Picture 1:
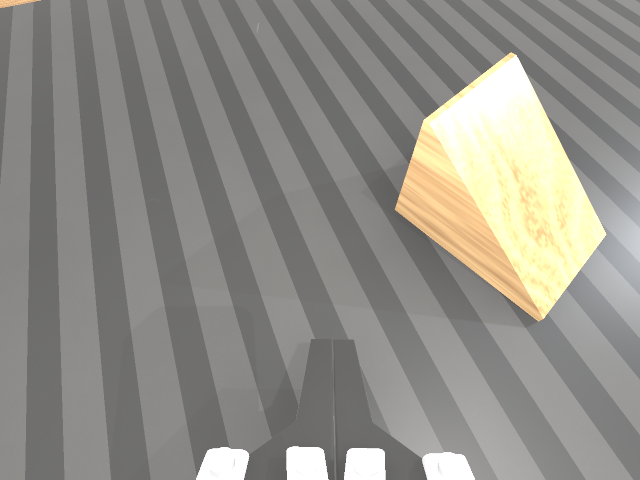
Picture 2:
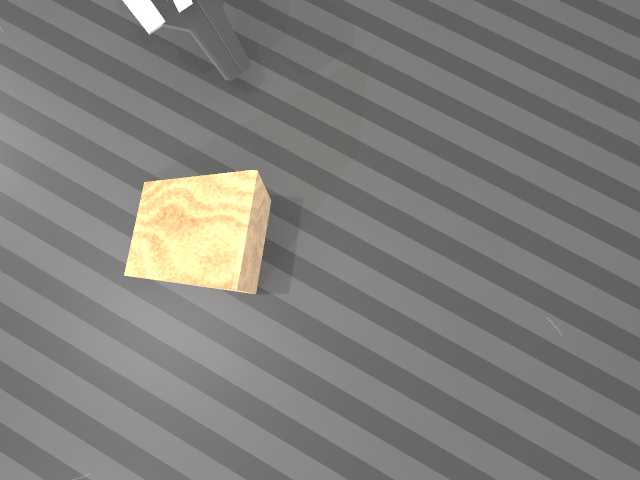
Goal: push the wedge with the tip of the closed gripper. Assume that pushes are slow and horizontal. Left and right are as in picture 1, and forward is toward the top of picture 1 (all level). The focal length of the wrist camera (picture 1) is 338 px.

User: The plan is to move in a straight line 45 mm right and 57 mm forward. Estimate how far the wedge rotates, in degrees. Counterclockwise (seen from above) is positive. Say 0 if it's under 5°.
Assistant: -16

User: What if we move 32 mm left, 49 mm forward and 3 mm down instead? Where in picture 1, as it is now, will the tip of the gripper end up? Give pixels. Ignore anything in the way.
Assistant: [242, 222]

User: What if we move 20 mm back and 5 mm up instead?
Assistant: [333, 441]

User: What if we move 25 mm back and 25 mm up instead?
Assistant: [337, 476]

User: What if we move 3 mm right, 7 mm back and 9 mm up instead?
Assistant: [343, 381]
